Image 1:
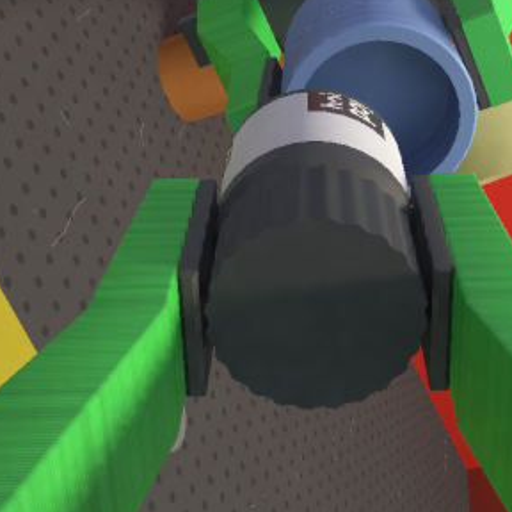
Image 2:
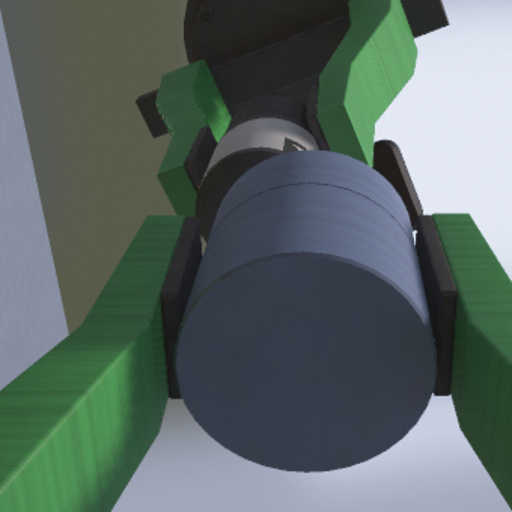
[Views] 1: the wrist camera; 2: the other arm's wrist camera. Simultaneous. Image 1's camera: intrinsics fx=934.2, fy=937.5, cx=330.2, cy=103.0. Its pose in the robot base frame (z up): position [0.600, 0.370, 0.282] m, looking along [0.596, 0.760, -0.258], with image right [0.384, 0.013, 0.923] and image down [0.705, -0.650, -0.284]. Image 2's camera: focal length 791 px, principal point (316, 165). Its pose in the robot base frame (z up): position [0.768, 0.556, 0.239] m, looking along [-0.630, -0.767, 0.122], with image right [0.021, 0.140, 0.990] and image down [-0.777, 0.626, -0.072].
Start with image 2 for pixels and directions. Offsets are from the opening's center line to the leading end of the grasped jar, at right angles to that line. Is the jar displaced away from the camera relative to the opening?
Yes

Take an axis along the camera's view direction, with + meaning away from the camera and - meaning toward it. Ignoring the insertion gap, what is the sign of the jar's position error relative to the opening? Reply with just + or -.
+

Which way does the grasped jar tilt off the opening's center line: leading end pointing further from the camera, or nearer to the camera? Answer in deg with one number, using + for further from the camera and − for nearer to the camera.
0

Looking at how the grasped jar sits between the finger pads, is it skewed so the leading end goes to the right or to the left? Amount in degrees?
0°
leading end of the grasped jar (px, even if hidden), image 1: (313, 163)
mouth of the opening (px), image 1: (378, 118)
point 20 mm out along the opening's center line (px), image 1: (390, 176)
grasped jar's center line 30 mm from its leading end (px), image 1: (316, 285)
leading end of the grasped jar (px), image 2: (260, 218)
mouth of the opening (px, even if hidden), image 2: (312, 241)
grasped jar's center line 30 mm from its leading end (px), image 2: (274, 154)
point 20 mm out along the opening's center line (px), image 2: (316, 188)
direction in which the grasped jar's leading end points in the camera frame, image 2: [-0.02, 0.37, -0.93]
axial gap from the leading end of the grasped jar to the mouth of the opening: 15.0 mm
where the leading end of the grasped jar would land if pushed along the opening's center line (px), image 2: (251, 261)
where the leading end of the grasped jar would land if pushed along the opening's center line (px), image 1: (312, 121)
